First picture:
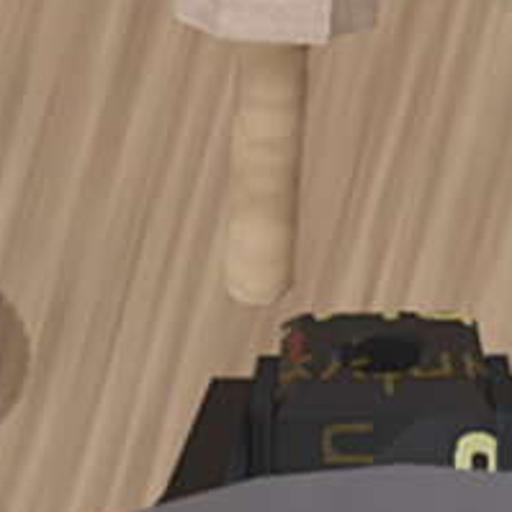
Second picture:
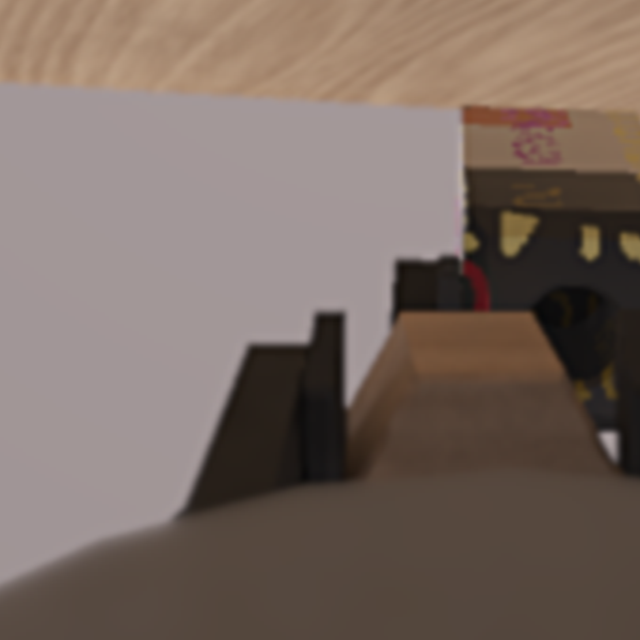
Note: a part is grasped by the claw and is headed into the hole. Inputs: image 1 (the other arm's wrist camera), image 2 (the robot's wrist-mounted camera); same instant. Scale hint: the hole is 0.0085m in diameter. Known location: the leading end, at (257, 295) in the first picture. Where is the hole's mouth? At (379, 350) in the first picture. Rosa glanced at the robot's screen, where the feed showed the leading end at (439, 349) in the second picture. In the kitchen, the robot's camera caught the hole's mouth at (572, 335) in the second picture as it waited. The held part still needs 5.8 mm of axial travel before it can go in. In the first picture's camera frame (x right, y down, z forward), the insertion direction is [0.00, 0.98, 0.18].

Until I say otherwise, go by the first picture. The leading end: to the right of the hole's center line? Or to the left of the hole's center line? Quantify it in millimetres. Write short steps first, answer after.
Leading end at (257, 295), hole at (379, 350)
Gap along the axis ≈ 5.8 mm
Pushed straight in, it lands at (258, 352)
Its miss has a component of 121.0 px left
Scale that way ≈ 10.42 px/mm
Offset = 121.0 / 10.42 = 11.6 mm
Final answer: 11.6 mm left
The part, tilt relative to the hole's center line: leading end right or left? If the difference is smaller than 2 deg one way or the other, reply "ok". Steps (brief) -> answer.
Leading end at (257, 295)
20 mm back along its center line: (270, 90)
If it were straight, that would be at (254, 93)
The difference has a component of 15.9 px right
At about 10.78 px/mm, that's 15.9 / 10.78 = 1.5 mm
Its rear end leans asin(1.5 / 20) = 4° that way, so its leading end points left
Final answer: left
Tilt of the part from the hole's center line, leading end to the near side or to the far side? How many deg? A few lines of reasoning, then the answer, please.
If it were straight, the part would be seen about 66° from end-on
It's seen about 68° from end-on
Its rear end leans 68 - 66 = 2° to the far side, so its leading end points to the near side
Final answer: 2 deg to the near side
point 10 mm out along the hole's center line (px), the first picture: (379, 252)
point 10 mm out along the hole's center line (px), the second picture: (579, 366)
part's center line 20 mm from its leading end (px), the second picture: (457, 406)
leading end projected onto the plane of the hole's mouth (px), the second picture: (439, 332)
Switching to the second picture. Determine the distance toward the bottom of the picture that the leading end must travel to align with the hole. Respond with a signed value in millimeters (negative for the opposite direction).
0.3
